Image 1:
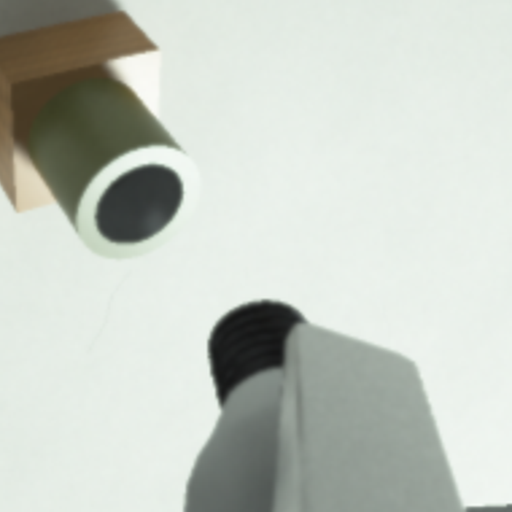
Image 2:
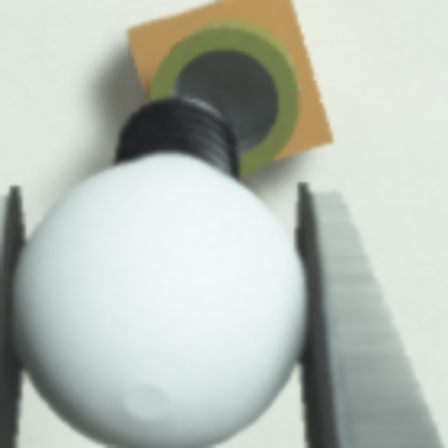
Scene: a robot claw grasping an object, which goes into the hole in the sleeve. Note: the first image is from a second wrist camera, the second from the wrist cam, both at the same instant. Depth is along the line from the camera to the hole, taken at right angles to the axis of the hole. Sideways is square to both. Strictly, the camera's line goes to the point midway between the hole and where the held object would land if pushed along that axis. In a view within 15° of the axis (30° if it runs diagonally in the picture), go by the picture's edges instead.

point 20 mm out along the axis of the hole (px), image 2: x=216, y=125
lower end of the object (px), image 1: x=258, y=339

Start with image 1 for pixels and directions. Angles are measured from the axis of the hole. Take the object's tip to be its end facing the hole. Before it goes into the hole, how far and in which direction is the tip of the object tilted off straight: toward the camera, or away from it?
15° away from the camera

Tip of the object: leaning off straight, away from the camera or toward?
Away
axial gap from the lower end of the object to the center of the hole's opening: 31 mm

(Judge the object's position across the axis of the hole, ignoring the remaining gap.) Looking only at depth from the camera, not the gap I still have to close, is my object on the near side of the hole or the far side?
It's on the near side.

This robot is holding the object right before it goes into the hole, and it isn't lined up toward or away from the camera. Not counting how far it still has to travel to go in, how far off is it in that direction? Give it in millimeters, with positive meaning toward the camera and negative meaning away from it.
+3 mm
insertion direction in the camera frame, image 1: [-0.52, -0.67, 0.53]
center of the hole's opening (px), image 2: x=224, y=102
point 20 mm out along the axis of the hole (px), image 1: x=210, y=300
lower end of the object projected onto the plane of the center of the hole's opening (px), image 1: x=141, y=184
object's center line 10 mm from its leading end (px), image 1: x=275, y=399
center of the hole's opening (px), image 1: x=139, y=204
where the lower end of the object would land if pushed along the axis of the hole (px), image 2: x=198, y=108
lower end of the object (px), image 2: x=179, y=148

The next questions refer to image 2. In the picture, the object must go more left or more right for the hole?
More right

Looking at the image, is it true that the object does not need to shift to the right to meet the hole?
No
